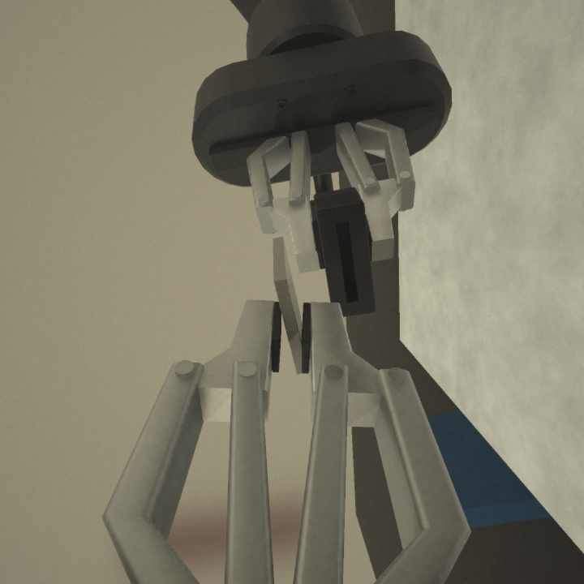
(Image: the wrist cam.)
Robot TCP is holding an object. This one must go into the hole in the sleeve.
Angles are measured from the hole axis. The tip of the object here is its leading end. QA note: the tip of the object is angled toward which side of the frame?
Left
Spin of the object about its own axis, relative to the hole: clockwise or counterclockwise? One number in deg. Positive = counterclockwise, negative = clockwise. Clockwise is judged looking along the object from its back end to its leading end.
2
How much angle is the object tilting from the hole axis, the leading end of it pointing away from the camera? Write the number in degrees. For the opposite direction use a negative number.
0
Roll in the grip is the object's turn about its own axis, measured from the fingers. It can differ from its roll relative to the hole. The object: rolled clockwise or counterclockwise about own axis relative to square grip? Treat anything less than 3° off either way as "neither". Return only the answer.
counterclockwise
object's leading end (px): (287, 278)
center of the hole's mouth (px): (347, 263)
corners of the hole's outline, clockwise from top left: (335, 223), (348, 221), (358, 301), (346, 302)
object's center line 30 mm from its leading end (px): (290, 317)
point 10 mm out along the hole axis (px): (350, 274)
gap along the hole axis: 9.2 mm
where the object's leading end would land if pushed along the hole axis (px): (287, 268)
